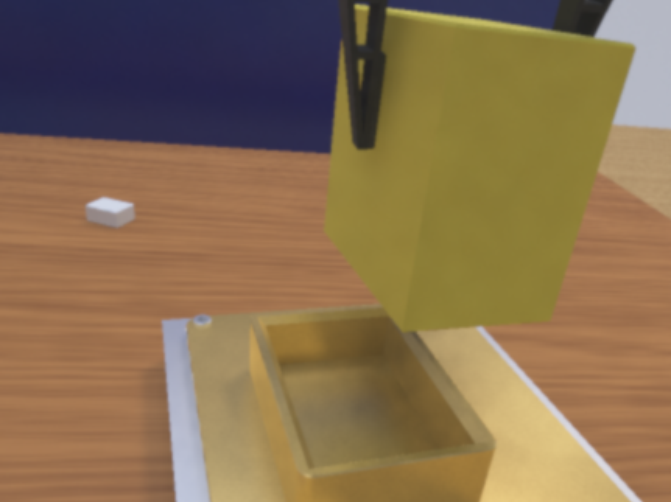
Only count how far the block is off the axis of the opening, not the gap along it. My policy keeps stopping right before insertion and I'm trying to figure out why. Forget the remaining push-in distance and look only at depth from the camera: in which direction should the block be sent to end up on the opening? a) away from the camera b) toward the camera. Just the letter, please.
b
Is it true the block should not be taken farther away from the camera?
Yes
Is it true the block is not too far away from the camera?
No
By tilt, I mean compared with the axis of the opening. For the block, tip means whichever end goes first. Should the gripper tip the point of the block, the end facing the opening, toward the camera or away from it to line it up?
Away from it
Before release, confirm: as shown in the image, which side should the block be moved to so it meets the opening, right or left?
Left
